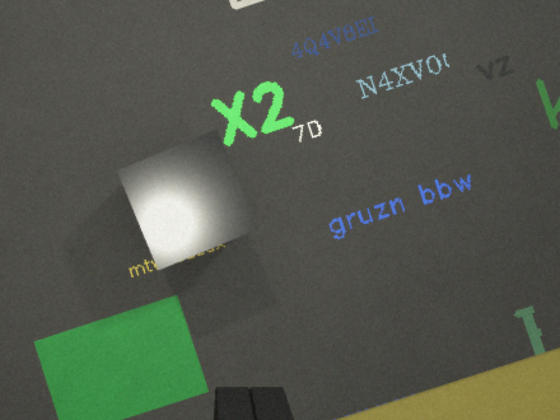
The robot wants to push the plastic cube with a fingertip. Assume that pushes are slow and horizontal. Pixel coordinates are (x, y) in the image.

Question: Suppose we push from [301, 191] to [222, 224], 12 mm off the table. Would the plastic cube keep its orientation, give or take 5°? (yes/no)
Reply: no
